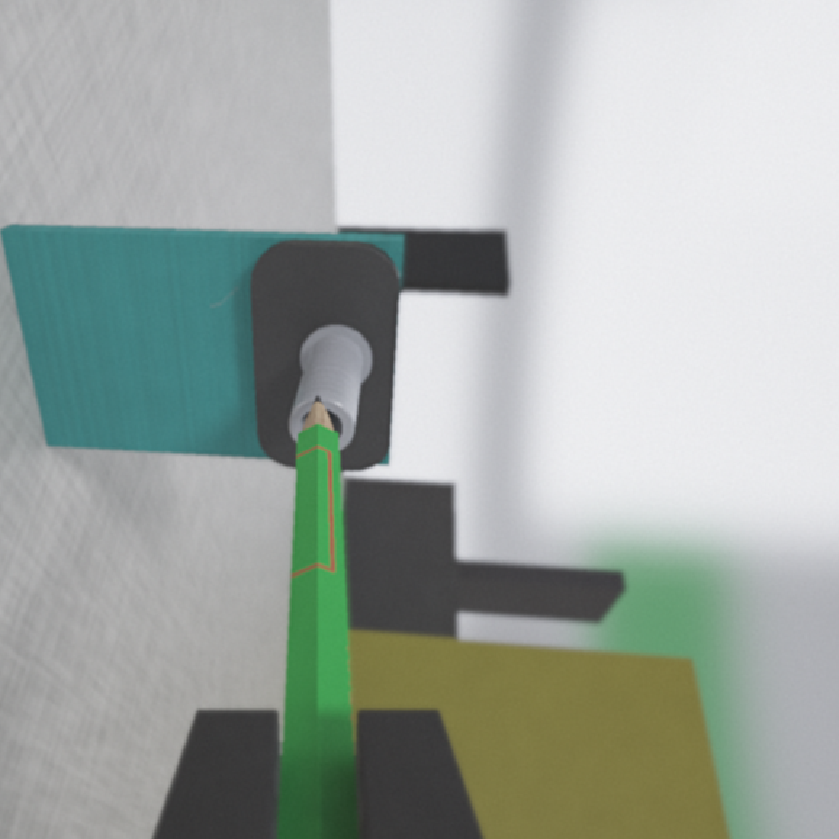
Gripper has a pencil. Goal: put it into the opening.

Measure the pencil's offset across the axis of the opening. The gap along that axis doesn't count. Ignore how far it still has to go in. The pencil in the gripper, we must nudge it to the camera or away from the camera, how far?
Away from the camera, 7.0 mm.
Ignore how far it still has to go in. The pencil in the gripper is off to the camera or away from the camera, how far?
To the camera, 7.0 mm.
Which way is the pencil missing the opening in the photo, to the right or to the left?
It's missing it to the left.
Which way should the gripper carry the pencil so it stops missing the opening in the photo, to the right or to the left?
It should carry it to the right.
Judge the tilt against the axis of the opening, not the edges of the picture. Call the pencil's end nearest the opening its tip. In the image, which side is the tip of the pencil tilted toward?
Left
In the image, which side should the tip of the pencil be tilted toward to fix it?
Right
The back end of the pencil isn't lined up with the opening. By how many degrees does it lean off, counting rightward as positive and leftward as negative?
+6.2°
